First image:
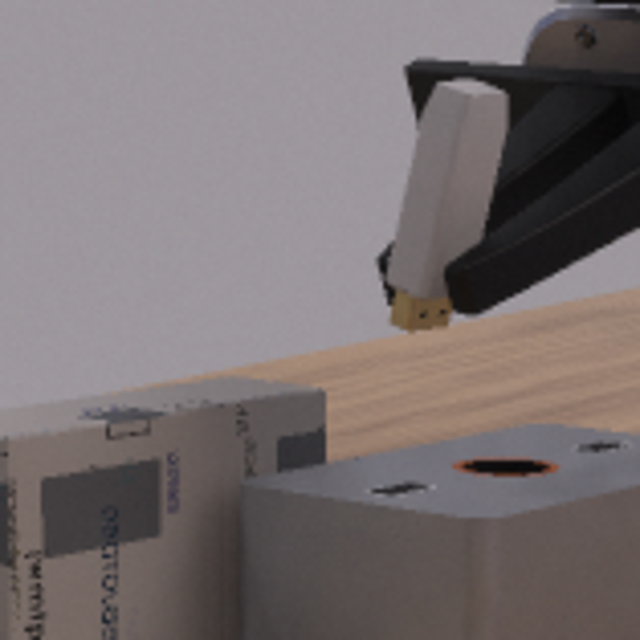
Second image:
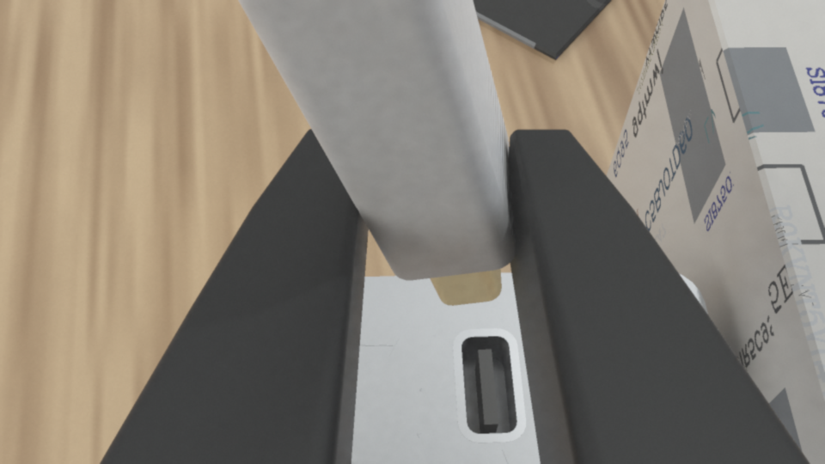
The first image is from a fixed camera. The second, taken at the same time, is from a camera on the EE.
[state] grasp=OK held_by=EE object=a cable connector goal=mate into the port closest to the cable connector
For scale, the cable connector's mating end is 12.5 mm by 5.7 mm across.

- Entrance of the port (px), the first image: (400, 489)
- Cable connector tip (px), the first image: (418, 324)
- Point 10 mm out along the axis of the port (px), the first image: (401, 437)
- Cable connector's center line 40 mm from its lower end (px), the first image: (464, 123)
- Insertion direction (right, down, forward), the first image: [-0.03, 0.98, 0.17]
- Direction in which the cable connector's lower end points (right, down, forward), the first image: [-0.25, 0.92, 0.30]
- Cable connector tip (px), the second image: (468, 244)
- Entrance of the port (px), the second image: (488, 383)
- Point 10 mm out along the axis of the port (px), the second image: (495, 349)
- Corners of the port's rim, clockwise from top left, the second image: (460, 337), (508, 335), (518, 432), (467, 434)
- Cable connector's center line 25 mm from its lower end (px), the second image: (396, 60)
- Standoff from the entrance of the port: 32.2 mm
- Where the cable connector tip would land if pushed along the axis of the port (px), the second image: (453, 380)
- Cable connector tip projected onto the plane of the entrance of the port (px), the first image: (417, 492)

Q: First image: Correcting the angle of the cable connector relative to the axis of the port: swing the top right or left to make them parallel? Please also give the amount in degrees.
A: Left, 11.6 degrees

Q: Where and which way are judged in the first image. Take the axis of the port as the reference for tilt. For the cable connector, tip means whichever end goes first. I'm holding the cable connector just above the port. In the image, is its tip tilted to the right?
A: No

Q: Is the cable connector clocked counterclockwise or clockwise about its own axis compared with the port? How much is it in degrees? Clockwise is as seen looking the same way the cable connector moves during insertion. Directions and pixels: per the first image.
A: Clockwise, 2.1 degrees

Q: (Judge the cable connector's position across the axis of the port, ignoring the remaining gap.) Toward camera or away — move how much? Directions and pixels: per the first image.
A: 3.2 mm away from the camera.

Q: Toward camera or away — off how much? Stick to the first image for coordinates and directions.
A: 3.2 mm toward the camera.

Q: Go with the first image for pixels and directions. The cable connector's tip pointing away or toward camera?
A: away

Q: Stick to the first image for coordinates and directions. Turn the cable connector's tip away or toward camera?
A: toward

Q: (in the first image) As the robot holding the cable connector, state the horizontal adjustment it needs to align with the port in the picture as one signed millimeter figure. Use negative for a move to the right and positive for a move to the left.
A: +3.1 mm
